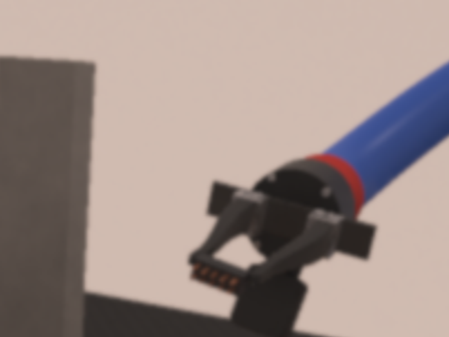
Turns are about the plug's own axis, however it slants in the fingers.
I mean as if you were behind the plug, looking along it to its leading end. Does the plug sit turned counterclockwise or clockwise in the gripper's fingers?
Counterclockwise
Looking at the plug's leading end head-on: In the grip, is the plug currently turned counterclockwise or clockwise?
Clockwise
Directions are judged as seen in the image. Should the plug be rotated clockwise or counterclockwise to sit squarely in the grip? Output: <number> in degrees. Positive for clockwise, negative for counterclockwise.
-5
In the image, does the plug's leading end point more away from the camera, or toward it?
Toward
